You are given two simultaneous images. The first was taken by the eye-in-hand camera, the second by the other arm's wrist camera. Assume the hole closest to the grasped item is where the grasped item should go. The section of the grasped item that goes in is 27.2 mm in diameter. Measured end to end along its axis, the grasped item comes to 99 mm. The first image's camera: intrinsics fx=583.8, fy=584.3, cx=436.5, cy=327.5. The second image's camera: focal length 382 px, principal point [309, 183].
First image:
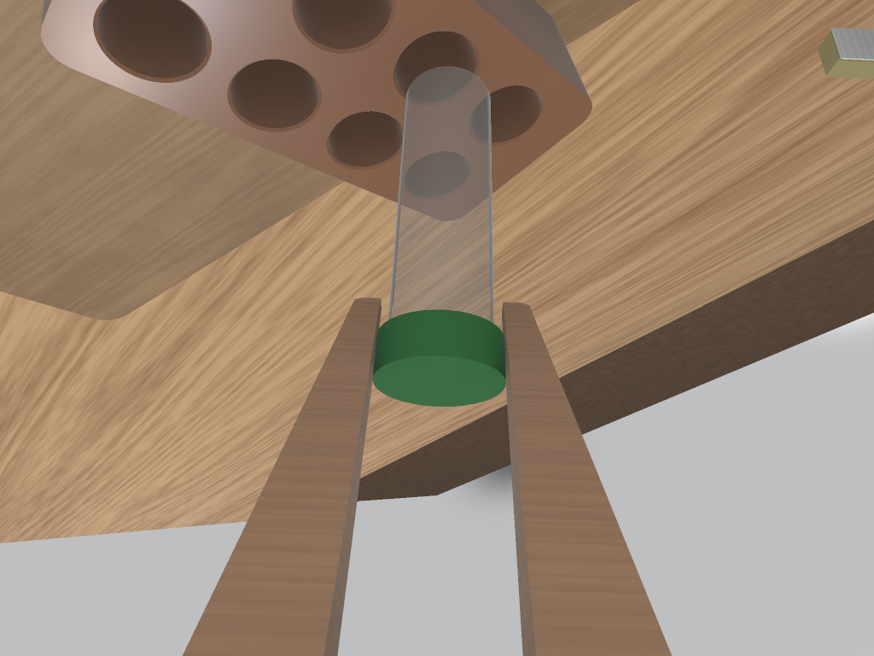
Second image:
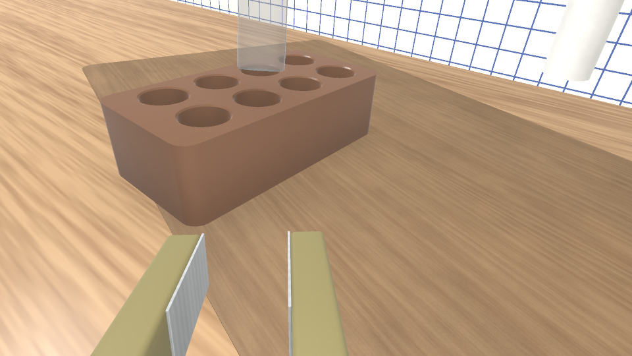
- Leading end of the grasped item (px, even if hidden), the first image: [448, 100]
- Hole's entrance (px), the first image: [437, 70]
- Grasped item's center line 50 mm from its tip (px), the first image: [444, 224]
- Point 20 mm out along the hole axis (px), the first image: [450, 113]
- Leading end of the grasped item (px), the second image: [261, 69]
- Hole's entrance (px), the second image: [257, 97]
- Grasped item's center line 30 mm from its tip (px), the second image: [262, 13]
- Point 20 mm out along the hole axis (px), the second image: [256, 63]
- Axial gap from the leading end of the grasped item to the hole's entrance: 16.6 mm
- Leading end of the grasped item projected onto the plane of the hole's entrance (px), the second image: [261, 97]
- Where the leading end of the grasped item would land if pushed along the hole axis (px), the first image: [436, 64]
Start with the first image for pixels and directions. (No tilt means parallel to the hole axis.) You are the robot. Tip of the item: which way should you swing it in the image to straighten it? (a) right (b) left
b
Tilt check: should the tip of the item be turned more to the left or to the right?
left
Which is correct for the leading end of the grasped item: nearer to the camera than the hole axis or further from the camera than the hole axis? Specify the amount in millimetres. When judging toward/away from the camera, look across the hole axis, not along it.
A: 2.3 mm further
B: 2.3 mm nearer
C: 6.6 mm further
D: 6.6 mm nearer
B
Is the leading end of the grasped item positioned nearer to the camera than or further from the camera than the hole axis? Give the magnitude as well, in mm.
Nearer, 2.3 mm
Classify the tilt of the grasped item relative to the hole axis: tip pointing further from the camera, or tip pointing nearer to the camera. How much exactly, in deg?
Further, 6°
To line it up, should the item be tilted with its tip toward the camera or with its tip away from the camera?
Tilt it 6° with its tip toward the camera.
